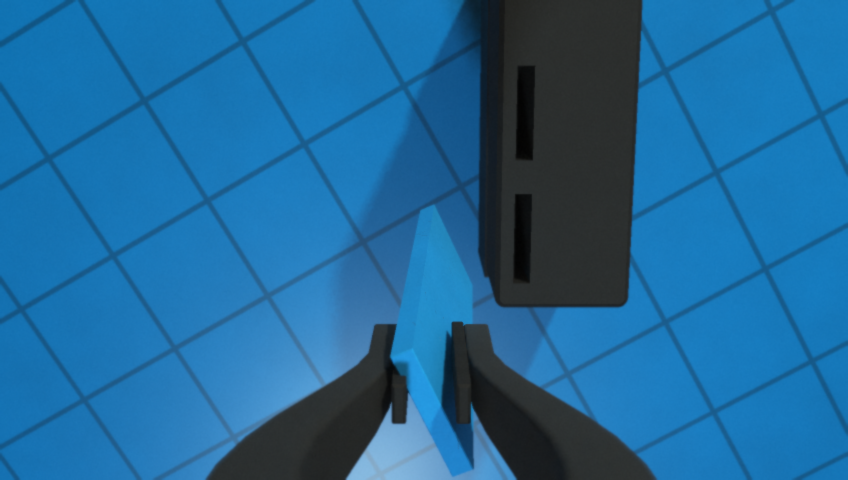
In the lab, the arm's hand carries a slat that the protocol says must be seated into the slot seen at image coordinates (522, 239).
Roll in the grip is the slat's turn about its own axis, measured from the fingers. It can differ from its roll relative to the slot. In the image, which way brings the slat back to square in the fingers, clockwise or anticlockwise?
clockwise
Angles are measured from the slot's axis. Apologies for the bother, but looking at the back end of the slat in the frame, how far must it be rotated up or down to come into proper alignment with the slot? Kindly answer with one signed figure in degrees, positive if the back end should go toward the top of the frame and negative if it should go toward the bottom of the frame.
+7°
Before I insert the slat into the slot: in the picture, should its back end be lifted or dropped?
Lifted
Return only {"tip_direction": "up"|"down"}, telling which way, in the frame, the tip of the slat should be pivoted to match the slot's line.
{"tip_direction": "down"}
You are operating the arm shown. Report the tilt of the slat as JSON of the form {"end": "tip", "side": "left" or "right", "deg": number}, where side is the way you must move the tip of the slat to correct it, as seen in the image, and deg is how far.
{"end": "tip", "side": "left", "deg": 3}
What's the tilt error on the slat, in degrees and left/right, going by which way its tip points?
3° right
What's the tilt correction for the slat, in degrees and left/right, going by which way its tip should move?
3° left
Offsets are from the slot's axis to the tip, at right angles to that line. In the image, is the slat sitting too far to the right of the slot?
No
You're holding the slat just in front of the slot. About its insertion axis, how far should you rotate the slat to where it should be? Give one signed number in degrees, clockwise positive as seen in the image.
+25°
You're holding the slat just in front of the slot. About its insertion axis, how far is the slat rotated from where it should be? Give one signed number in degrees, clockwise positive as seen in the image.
-25°
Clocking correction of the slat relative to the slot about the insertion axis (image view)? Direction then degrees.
CW 25 deg
